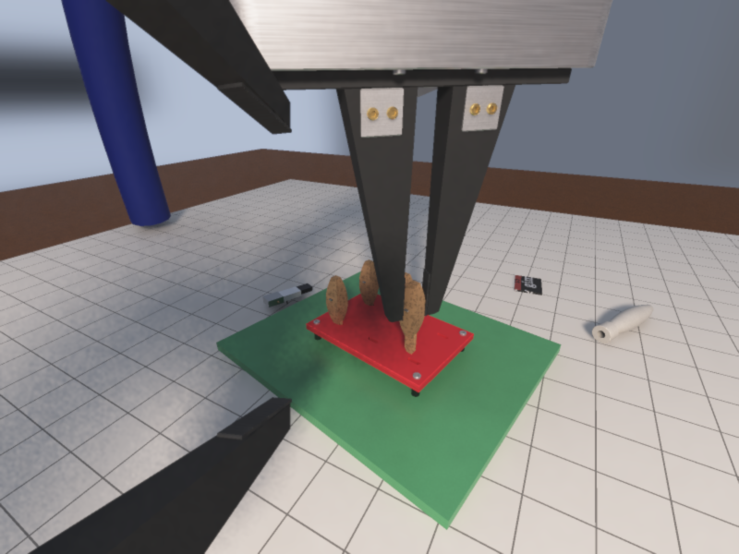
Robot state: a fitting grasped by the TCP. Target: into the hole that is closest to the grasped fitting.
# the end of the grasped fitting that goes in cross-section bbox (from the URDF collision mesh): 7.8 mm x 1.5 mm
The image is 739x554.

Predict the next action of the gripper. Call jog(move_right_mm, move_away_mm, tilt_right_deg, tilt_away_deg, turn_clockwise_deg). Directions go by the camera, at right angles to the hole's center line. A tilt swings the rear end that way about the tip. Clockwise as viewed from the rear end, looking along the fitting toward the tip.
jog(3.2, -0.6, 0, 4, 0)
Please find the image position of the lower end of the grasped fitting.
[409, 352]
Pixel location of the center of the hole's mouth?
[413, 361]
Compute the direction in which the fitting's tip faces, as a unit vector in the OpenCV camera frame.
[0.00, 0.86, 0.51]
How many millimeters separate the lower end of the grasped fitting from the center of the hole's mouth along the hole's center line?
5.8 mm
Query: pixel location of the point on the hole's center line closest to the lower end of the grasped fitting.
[414, 353]
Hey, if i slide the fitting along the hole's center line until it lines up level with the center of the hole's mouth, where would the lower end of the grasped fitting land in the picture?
[408, 360]
